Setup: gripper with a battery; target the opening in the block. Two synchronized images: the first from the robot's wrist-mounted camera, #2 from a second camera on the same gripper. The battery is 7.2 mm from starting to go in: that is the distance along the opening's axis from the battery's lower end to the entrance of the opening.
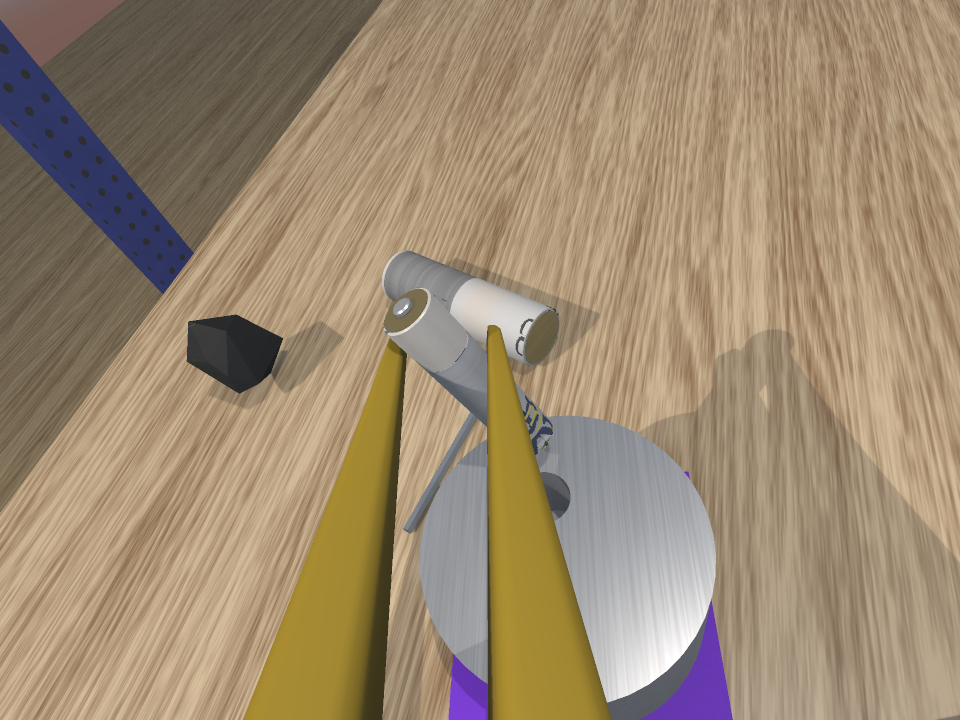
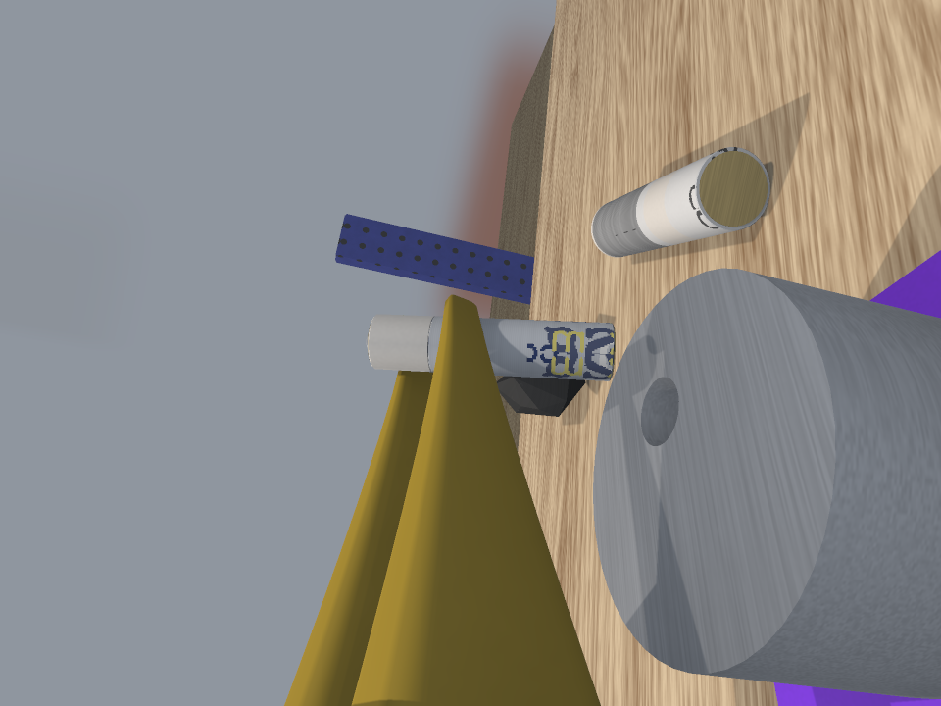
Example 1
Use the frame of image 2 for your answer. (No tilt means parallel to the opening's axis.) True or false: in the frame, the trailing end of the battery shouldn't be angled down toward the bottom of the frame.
True

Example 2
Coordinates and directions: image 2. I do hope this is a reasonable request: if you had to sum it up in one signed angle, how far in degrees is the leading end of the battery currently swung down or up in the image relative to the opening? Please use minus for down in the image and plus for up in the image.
+9°

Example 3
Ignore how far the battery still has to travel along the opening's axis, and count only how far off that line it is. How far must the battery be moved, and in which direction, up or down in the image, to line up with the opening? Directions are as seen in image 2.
8.5 mm down

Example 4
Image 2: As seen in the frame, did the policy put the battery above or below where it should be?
Above

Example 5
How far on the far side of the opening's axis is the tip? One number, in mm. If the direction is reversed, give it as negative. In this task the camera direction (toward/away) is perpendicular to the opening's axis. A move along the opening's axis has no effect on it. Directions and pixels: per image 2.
7.0

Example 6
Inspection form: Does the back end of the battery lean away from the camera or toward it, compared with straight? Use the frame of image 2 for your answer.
The back end leans 18° away from the camera.

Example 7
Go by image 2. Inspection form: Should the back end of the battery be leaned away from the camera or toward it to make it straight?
The back end should be leaned 18° toward the camera.
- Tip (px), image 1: [532, 436]
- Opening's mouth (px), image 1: [542, 497]
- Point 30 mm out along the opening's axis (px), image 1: [515, 424]
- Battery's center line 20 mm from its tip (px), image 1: [482, 386]
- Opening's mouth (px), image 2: [658, 411]
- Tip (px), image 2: [612, 352]
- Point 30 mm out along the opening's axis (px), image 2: [488, 378]
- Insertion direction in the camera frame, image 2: [0.97, 0.19, 0.16]
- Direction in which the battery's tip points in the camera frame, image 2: [0.99, 0.05, -0.15]
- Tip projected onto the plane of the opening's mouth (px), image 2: [649, 359]
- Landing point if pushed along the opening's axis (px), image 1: [538, 452]
